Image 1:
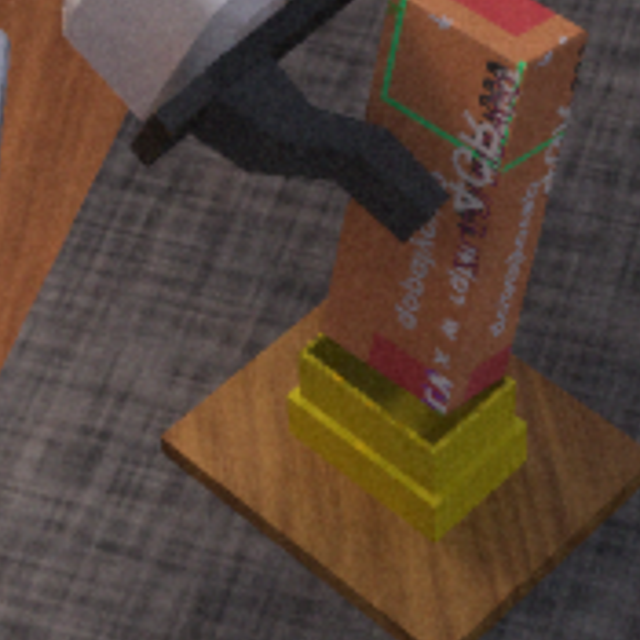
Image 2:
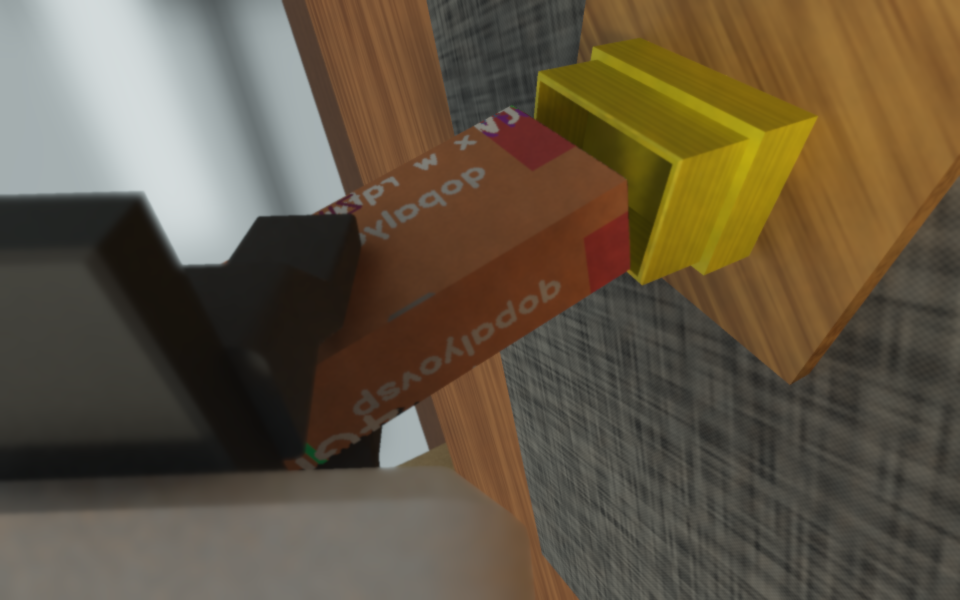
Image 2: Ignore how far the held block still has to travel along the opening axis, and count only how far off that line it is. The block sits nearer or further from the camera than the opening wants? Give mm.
Further, 1.2 mm.

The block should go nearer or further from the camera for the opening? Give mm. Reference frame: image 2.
Nearer, 1.2 mm.

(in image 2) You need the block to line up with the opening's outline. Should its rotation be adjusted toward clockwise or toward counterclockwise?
It should be adjusted toward clockwise.

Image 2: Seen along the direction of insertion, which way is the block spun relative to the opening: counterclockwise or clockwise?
It's spun counterclockwise.

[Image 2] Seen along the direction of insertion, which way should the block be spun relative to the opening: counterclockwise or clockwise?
It should be spun clockwise.

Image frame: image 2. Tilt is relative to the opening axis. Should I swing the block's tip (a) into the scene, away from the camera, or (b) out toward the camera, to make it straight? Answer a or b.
a

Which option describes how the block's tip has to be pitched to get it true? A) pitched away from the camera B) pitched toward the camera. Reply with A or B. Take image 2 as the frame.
A

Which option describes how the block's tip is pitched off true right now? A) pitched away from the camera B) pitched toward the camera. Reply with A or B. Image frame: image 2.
B

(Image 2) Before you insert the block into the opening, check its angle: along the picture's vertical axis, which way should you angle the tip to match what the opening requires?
Down

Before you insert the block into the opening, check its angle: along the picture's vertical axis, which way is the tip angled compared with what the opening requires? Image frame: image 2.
Up
